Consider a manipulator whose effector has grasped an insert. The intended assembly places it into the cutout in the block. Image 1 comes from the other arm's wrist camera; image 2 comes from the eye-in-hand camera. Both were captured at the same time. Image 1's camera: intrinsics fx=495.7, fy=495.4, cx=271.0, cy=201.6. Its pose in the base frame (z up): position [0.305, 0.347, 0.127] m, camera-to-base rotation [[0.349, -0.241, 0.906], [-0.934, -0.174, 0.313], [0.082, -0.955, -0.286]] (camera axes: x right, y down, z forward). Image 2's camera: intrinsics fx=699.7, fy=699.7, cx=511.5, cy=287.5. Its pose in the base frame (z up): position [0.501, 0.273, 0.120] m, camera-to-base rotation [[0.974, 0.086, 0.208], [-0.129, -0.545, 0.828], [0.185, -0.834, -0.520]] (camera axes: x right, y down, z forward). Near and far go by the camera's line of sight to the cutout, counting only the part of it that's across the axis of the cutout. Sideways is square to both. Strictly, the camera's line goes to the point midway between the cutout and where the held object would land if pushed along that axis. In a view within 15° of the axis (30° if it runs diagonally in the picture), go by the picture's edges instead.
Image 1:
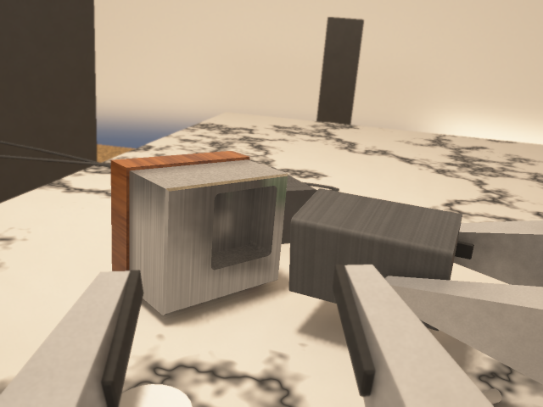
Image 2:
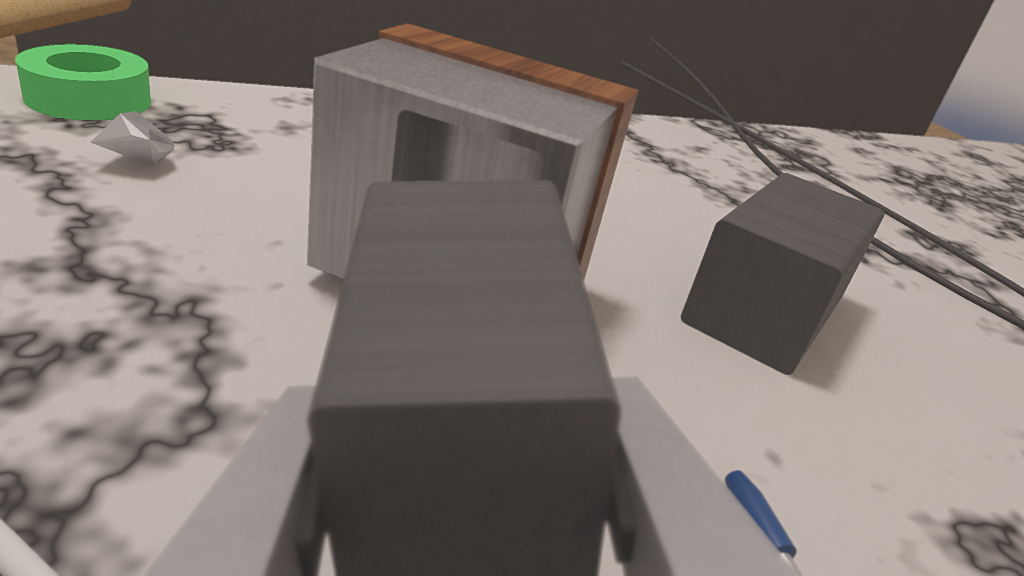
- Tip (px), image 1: (305, 238)
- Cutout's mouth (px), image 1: (245, 226)
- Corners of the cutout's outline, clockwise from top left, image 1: (214, 194), (277, 185), (271, 255), (210, 271)
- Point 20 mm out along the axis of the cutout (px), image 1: (271, 239)
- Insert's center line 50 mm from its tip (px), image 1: (411, 261)
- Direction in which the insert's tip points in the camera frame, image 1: [-0.91, -0.18, 0.37]
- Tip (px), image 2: (463, 263)
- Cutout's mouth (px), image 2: (458, 202)
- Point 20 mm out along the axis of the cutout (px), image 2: (422, 232)
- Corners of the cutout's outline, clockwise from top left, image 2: (398, 107), (545, 154), (514, 292), (384, 244)
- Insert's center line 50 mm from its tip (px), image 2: (466, 423)
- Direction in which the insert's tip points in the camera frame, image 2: [-0.07, -0.53, 0.84]
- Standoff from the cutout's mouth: 28.6 mm
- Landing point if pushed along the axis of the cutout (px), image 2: (510, 217)
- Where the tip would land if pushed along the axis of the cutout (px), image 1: (266, 220)
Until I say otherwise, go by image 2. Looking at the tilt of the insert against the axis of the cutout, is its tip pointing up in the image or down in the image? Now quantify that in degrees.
Up, 20.2°
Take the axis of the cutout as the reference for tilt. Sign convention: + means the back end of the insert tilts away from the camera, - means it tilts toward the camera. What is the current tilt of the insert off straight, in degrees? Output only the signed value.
-14.8
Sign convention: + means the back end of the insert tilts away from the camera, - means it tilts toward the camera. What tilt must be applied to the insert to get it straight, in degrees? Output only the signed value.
+14.8
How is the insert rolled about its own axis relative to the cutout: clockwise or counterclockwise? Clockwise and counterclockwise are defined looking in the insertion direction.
Counterclockwise
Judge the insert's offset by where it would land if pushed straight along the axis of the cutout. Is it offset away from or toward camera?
Toward
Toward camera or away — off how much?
8.7 mm toward the camera.
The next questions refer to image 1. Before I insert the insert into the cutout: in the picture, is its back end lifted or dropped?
Lifted
